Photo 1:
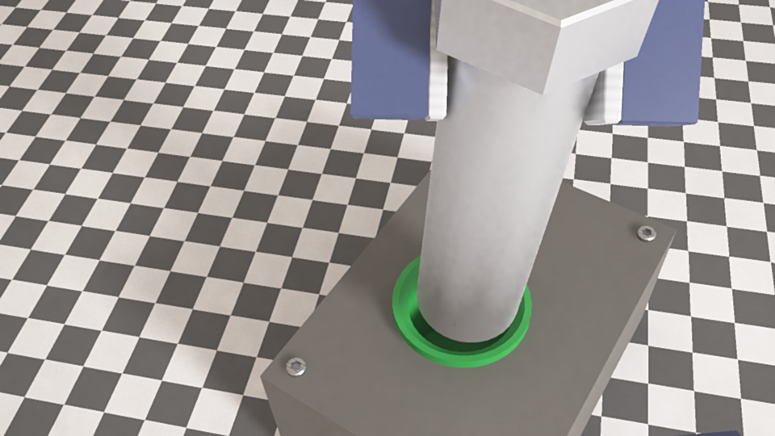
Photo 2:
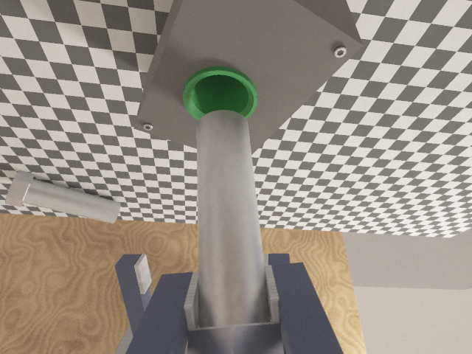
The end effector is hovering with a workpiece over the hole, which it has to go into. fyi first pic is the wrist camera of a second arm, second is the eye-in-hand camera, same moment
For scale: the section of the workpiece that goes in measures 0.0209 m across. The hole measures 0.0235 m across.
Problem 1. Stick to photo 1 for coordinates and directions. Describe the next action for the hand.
Tilt the workpiece's tail end 4° left and 4° farther from the camera, pivoting on its tip. Move the workpiece 0.12 cm left and 0.51 cm farther from the camera. Then slide it straight in.
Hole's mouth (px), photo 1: (461, 300)
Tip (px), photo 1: (467, 296)
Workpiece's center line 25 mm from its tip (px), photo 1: (483, 226)
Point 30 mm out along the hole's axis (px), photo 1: (466, 212)
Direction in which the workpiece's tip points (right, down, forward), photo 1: [-0.03, 0.58, 0.81]
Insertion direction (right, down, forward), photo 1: [0.04, 0.64, 0.77]
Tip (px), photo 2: (222, 127)
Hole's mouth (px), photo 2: (220, 101)
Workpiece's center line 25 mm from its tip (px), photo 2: (225, 181)
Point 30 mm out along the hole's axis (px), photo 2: (217, 161)
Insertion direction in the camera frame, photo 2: [0.00, -0.85, 0.53]
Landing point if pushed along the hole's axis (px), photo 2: (223, 110)
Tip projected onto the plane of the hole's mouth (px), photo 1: (465, 320)
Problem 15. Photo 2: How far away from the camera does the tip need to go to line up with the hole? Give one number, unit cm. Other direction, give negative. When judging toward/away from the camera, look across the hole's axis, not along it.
-0.51
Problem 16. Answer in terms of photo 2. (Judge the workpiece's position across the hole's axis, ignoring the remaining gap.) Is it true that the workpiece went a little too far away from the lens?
Yes
